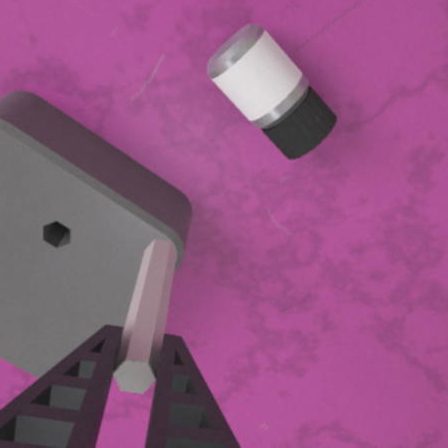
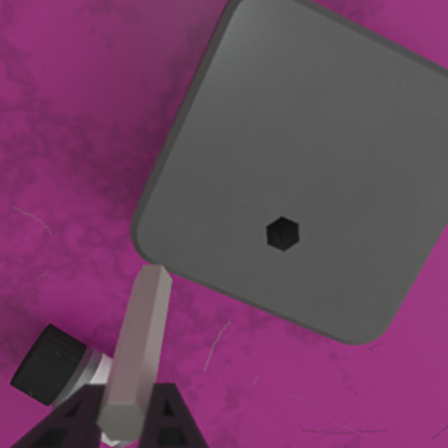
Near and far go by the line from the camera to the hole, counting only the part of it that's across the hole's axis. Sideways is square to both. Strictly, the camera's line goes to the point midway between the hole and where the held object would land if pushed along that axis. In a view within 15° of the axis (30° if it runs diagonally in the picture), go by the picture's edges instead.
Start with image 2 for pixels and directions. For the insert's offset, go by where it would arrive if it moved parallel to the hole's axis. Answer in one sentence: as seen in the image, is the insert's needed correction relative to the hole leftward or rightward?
Its needed correction is rightward.

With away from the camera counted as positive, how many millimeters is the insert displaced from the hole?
5.4 mm

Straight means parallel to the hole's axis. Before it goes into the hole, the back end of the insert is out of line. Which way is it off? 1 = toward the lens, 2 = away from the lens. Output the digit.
2

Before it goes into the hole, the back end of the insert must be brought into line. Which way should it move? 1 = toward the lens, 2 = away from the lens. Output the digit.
1

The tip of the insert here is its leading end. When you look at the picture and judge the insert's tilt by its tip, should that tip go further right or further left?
The tip should go further left.
